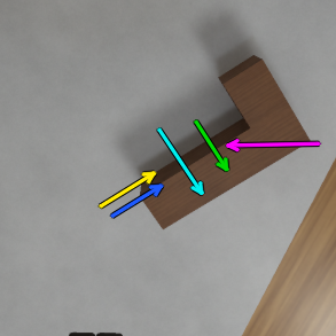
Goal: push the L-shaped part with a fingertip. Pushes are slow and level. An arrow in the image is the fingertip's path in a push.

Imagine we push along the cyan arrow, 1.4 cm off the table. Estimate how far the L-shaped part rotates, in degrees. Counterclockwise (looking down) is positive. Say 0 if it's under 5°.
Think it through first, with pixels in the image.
The push goes from [159, 129] to [201, 192].
In the image, it goes mostly down.
The center of mass is at [228, 146].
The push's line passes left of the center of mass.
Pushing down, left of the center of mass, turns it counterclockwise.
Answer: 33
